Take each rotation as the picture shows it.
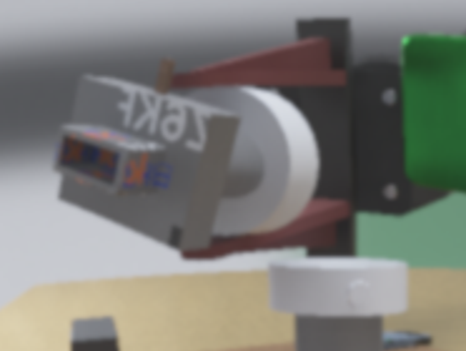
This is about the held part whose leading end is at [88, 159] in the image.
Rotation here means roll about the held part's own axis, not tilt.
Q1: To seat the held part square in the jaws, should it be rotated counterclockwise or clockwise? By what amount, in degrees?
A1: 16 deg counterclockwise
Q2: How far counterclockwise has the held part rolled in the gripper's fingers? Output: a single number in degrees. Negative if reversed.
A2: -16
